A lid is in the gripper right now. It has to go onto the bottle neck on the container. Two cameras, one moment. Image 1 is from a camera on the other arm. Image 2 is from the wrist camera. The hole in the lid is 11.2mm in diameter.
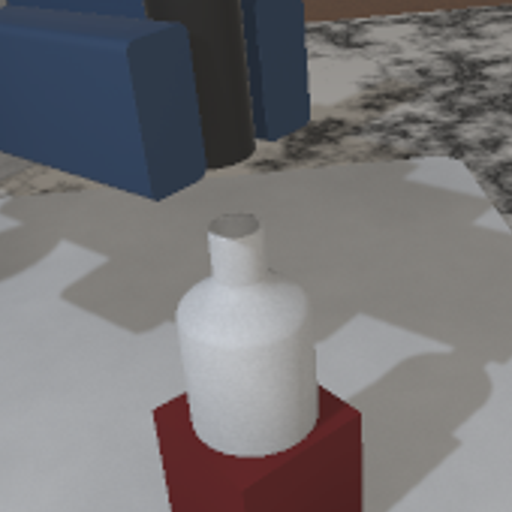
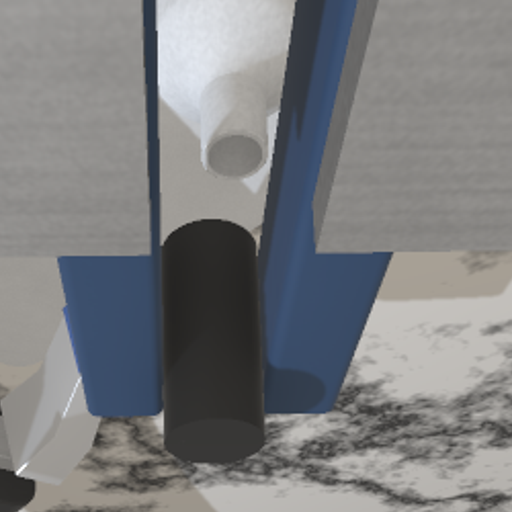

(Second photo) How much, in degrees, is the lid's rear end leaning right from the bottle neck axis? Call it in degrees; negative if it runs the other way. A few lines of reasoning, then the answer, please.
Leading end at (208, 251)
30 mm back along its center line: (214, 433)
If it were straight, that would be at (214, 435)
The difference has a component of 0.1 px left
At about 6.91 px/mm, that's 0.1 / 6.91 = 0.0 mm
Its rear end leans asin(0.0 / 30) = 0° that way
So: 0
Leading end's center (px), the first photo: (212, 153)
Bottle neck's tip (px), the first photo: (235, 225)
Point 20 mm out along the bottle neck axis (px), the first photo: (224, 120)
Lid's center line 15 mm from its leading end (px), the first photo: (200, 64)
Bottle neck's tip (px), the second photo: (234, 156)
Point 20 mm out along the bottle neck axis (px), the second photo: (239, 272)
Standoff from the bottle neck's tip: 15.8 mm
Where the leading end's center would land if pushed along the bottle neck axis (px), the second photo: (206, 161)
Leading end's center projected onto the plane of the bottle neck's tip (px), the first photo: (222, 236)
